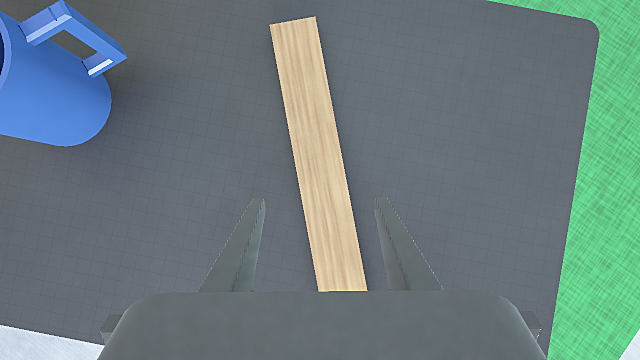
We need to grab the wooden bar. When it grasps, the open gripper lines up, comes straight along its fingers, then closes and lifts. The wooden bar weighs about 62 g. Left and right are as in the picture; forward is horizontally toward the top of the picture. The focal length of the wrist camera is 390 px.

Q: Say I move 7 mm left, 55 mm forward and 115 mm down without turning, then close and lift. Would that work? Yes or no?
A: Yes

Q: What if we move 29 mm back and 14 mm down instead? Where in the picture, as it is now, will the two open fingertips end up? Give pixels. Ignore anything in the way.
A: [268, 263] and [370, 263]

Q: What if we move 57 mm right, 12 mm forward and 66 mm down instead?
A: [371, 183] and [450, 182]

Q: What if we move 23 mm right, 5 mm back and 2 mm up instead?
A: [316, 216] and [427, 215]

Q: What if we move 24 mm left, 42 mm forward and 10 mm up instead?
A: [207, 105] and [322, 104]
